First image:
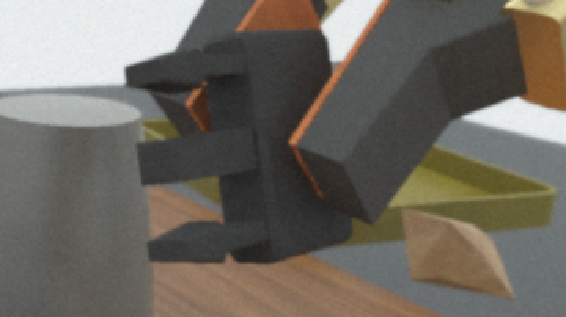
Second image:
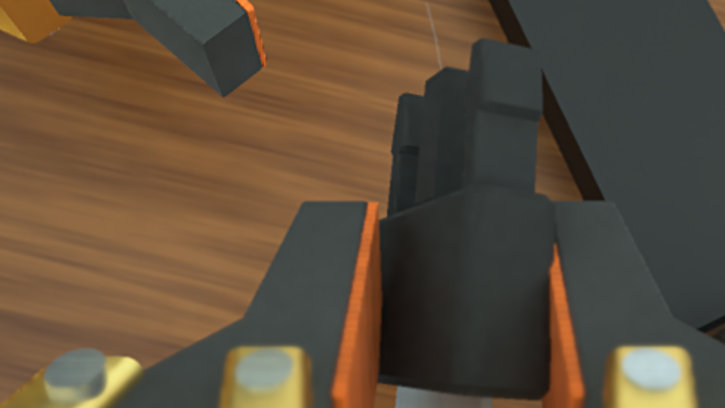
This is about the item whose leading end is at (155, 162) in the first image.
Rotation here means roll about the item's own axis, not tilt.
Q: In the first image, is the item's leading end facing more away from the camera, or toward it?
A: Toward

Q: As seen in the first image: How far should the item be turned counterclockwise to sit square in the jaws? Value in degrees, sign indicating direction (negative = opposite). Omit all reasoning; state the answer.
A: -24

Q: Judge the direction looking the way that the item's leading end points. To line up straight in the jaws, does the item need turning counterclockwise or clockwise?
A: Counterclockwise

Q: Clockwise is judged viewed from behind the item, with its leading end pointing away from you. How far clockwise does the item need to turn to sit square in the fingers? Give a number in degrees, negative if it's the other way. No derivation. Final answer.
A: -24

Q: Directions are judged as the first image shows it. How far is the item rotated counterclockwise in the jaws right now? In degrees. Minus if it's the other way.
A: +24
